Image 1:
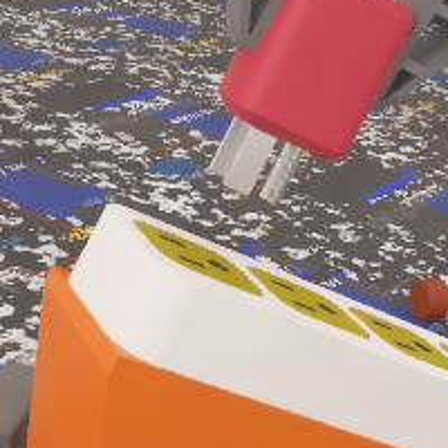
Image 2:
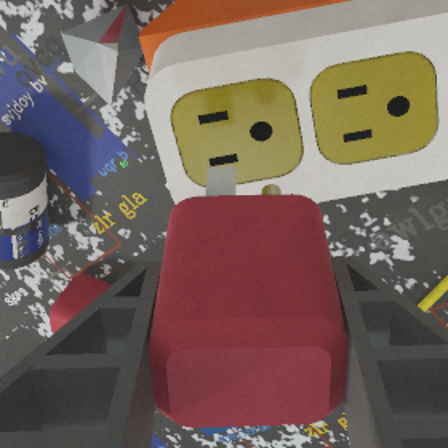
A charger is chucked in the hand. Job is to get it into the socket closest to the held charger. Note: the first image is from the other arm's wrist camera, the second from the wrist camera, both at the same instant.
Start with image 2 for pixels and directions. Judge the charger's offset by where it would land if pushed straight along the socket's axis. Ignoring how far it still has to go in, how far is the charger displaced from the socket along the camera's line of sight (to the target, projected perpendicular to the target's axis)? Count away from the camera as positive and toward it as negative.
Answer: +3.7 mm
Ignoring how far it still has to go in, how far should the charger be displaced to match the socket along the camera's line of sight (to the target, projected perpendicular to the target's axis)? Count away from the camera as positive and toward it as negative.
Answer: -3.7 mm
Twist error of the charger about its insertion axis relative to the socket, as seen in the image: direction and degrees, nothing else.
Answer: clockwise 10°
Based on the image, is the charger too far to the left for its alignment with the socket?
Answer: No
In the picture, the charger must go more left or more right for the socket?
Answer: More left
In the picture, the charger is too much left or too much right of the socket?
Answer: Too much right
